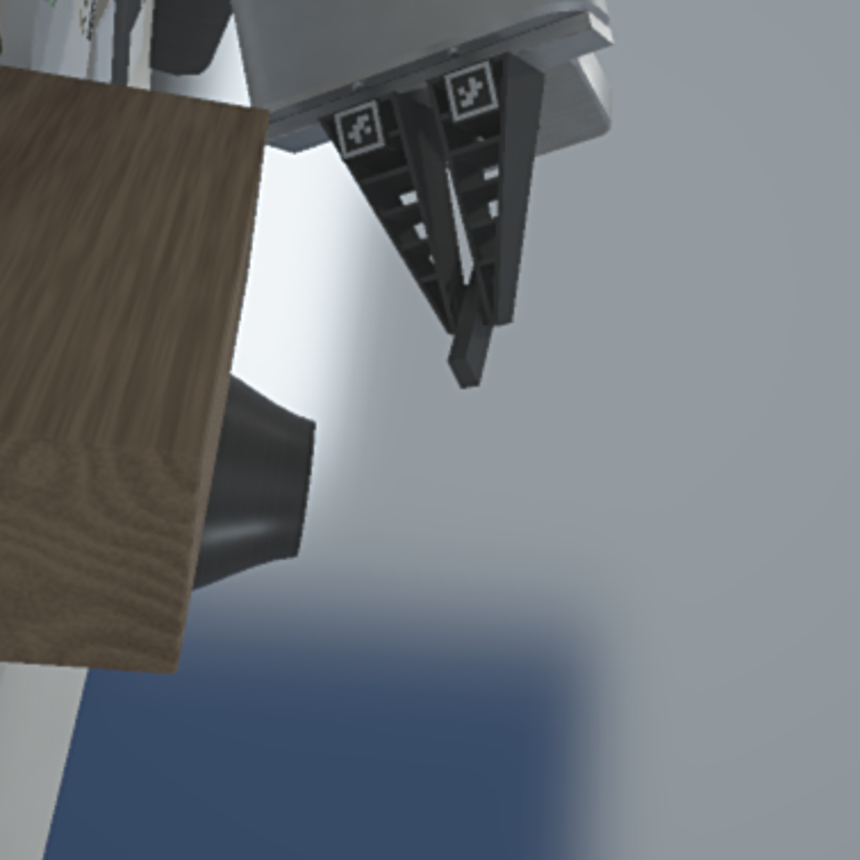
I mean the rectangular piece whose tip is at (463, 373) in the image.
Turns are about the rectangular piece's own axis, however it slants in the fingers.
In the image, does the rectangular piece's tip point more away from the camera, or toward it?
Toward
